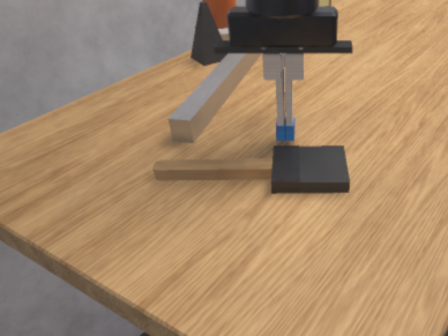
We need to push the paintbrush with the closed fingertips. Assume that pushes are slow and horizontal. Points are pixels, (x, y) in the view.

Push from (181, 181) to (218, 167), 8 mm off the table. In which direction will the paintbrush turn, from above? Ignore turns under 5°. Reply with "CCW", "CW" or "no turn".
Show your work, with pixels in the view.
In the view, it goes mostly right.
The center of mass is at (276, 168).
The push's line passes above the center of mass.
Pushing right, above the center of mass, turns it clockwise.
Answer: CW
